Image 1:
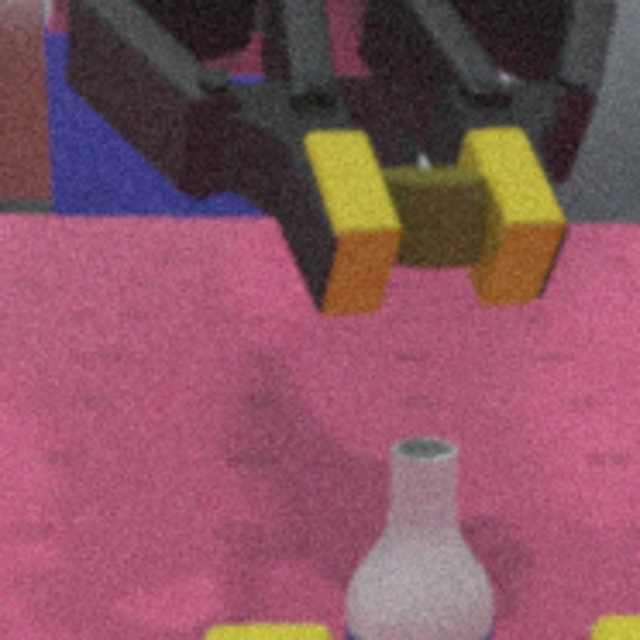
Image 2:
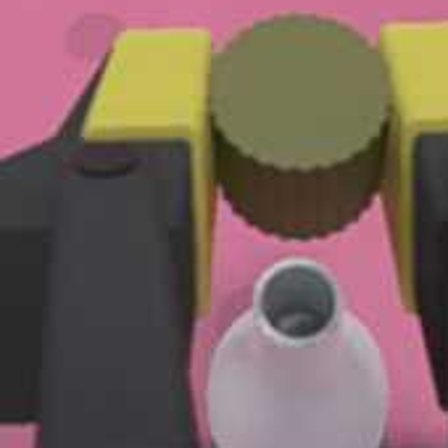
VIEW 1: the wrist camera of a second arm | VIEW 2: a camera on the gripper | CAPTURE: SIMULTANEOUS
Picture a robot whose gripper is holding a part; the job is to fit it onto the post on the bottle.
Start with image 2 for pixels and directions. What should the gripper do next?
It's lined up and straight, so guide it straight on.
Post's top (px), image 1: [424, 448]
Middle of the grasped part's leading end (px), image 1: [429, 257]
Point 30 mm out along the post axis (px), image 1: [429, 256]
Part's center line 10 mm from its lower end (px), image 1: [431, 189]
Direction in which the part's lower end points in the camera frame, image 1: [-0.03, 0.95, 0.30]
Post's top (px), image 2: [298, 301]
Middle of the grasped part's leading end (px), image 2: [298, 161]
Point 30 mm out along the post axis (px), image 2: [298, 159]
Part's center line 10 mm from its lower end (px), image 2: [299, 100]
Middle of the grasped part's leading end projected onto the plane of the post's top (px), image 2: [298, 301]
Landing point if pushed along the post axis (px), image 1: [424, 448]
